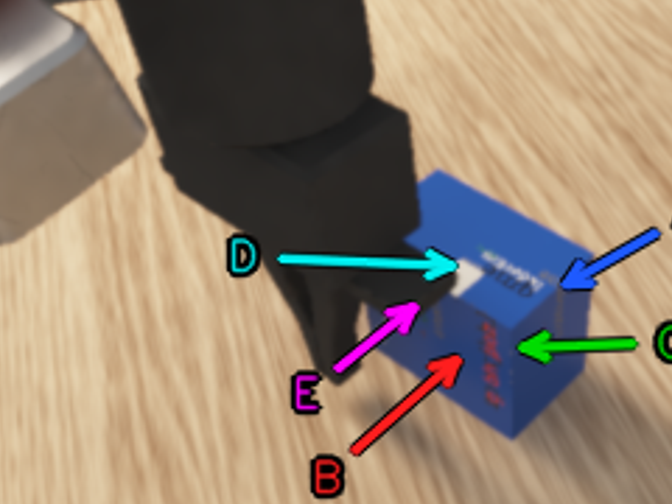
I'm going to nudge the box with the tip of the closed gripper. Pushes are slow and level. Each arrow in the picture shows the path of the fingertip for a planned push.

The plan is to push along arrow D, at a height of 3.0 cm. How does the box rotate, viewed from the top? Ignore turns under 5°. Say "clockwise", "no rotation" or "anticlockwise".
clockwise
